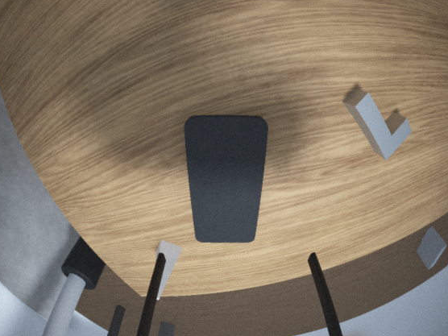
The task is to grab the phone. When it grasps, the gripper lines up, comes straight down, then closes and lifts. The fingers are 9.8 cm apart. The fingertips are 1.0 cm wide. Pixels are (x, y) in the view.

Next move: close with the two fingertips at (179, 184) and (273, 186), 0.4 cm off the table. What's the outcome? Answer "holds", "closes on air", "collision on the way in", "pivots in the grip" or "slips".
holds
